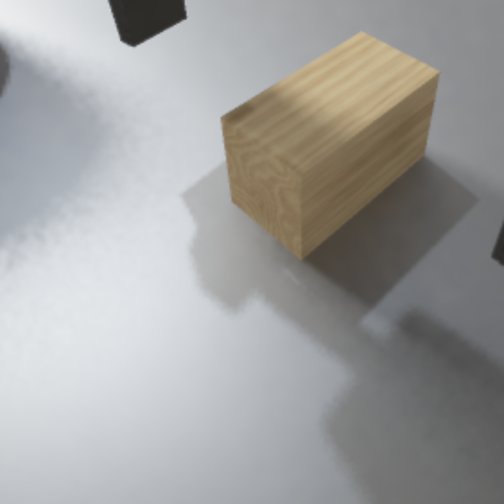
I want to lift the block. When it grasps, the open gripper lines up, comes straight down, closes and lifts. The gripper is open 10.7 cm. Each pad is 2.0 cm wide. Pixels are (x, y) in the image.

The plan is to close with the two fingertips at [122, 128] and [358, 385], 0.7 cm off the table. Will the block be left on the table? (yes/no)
yes
